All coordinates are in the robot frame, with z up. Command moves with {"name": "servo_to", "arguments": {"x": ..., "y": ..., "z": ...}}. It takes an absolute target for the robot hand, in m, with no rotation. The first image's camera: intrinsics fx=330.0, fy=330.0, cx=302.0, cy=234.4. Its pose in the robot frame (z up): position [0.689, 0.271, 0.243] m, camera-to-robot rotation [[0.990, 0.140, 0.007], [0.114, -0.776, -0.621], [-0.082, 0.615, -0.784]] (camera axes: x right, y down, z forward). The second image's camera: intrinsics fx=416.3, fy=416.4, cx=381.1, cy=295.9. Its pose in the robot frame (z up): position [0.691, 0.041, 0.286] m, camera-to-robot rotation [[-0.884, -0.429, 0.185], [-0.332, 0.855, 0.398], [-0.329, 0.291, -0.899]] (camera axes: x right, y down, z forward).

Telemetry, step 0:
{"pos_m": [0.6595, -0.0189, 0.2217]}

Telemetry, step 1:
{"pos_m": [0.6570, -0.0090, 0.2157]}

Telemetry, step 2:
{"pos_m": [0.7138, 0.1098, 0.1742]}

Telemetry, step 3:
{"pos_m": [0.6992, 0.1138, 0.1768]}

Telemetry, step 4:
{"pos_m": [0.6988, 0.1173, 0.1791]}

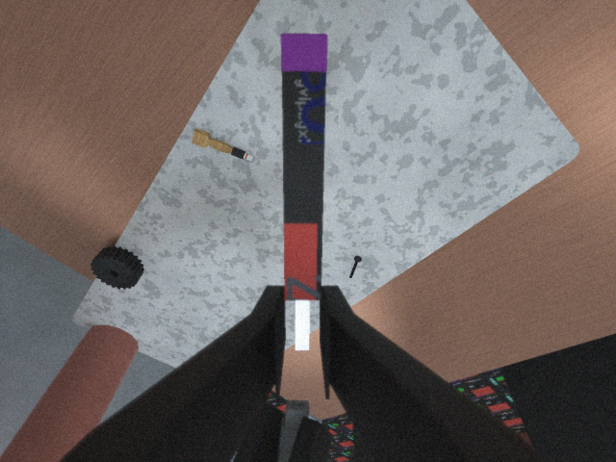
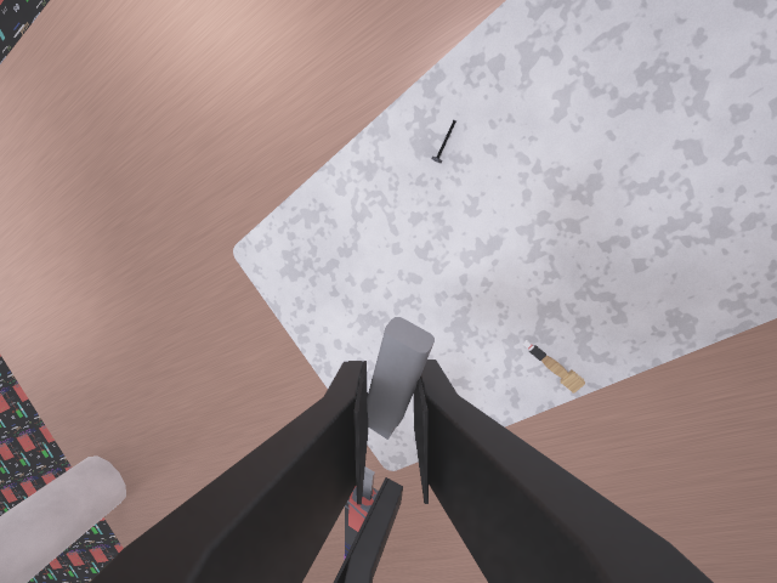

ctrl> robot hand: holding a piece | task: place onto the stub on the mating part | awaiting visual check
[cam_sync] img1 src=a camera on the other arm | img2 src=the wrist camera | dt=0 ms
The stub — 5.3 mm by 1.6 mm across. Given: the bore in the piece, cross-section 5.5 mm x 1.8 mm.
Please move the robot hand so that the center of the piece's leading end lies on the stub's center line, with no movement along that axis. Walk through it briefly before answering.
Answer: Now at [0.6988, 0.1173, 0.1791]
Move by [0.0016, 0.0012, 0.0023]
x: 0.6988 + 0.0016 = 0.7004
y: 0.1173 + 0.0012 = 0.1185
z: 0.1791 + 0.0023 = 0.1814
Final answer: {"name": "servo_to", "arguments": {"x": 0.7004, "y": 0.1185, "z": 0.1814}}
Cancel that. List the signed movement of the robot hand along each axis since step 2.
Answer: [-0.0150, 0.0075, 0.0049]
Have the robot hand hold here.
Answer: {"name": "servo_to", "arguments": {"x": 0.6988, "y": 0.1173, "z": 0.1791}}
